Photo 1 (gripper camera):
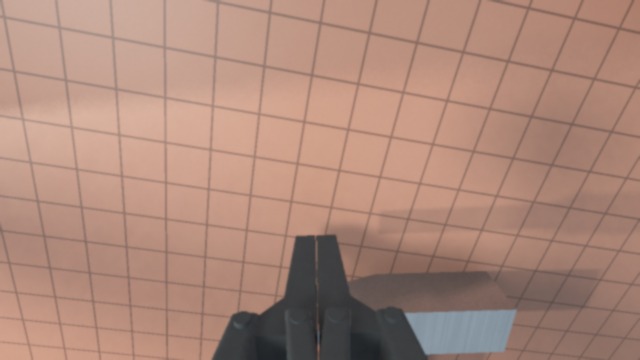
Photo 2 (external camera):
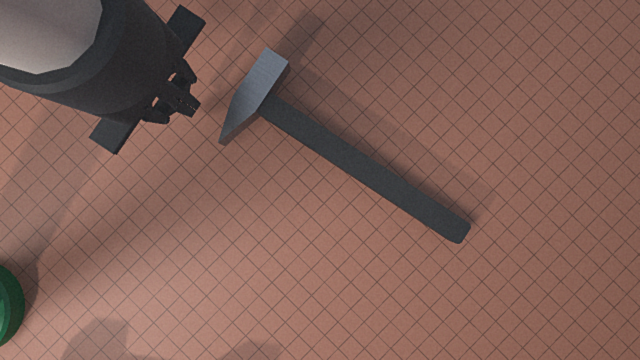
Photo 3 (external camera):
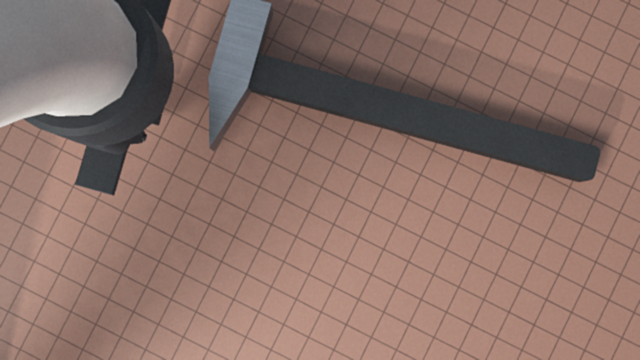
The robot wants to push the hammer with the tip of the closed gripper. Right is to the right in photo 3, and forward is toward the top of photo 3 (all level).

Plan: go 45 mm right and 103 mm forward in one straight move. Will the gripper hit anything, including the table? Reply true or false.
false
